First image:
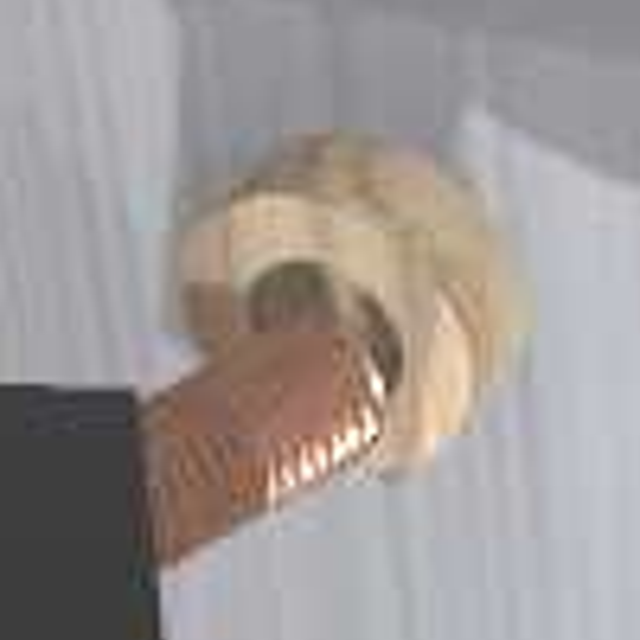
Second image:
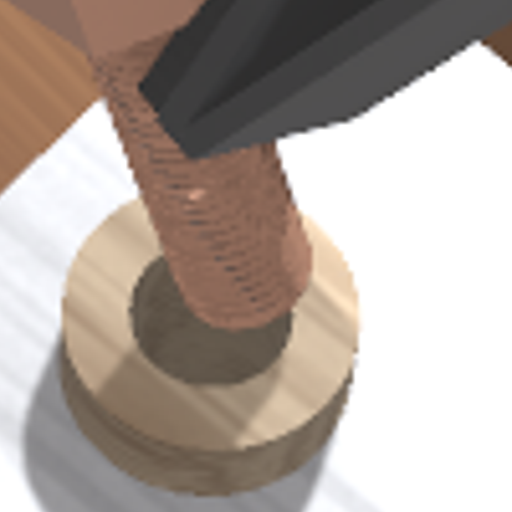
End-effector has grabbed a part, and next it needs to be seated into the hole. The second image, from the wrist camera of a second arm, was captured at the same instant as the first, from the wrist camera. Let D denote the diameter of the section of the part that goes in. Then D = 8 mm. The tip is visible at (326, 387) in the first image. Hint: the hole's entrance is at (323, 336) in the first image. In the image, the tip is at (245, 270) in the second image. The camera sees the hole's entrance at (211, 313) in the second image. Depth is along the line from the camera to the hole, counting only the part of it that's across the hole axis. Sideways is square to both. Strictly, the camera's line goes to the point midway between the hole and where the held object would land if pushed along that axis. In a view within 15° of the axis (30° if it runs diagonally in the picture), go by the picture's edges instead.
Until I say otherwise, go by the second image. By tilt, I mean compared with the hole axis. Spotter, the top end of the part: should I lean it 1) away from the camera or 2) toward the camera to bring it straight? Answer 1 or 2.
2
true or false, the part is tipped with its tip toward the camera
true
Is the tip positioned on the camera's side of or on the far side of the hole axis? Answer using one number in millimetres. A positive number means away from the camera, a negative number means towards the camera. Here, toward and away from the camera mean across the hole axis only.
1
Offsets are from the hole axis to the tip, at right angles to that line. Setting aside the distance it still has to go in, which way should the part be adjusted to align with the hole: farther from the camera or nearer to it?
Nearer
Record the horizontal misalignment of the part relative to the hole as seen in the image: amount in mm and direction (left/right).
2 mm right
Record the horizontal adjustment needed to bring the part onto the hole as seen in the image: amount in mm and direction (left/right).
2 mm left
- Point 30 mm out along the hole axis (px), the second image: (240, 50)
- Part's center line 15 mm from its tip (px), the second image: (195, 132)
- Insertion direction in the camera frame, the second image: [-0.02, 0.47, 0.88]
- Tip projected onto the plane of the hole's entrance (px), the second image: (241, 297)
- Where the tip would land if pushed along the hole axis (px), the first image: (358, 353)
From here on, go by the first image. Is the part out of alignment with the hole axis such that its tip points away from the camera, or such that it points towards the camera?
Away
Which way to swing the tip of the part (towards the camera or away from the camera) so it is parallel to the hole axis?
Towards
